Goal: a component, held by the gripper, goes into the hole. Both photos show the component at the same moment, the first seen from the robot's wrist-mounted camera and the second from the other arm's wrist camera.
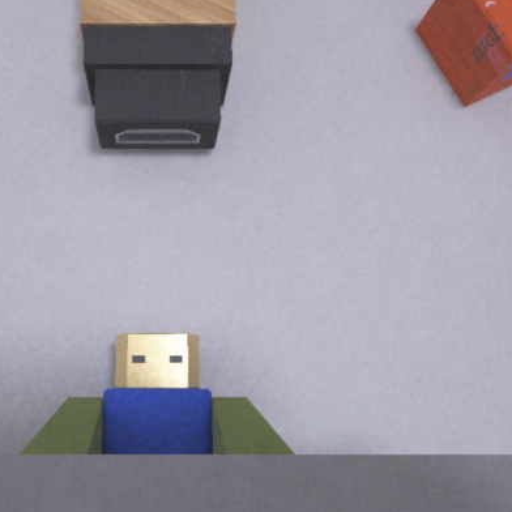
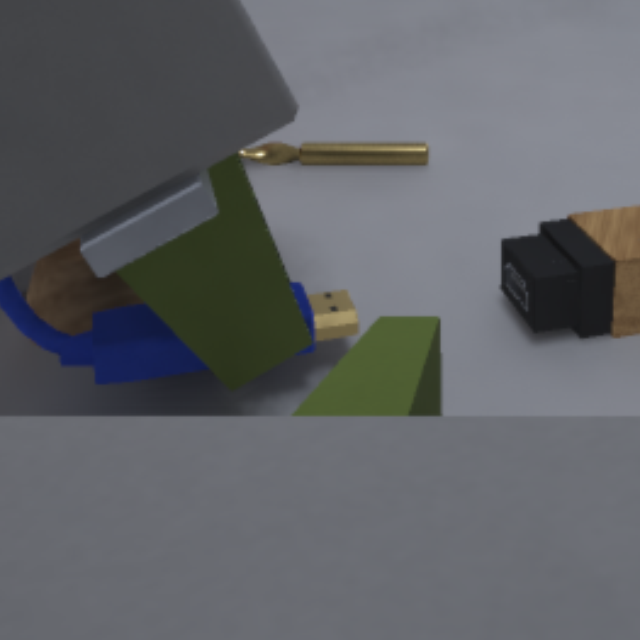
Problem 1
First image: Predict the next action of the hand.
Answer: It's lined up and straight, so push it straight in.
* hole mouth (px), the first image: (157, 136)
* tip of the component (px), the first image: (157, 334)
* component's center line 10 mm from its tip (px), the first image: (157, 395)
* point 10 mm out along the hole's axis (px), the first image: (157, 188)
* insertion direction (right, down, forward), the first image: [0.00, -0.97, 0.24]
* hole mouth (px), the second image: (516, 284)
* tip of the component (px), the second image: (352, 309)
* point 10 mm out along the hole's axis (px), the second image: (472, 291)
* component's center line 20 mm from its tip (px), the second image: (252, 324)
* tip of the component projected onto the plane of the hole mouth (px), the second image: (516, 284)
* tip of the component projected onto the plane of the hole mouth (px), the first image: (157, 136)
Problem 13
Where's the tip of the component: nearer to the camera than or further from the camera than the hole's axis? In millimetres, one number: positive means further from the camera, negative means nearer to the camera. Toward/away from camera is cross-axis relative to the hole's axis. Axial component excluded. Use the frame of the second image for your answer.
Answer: 0
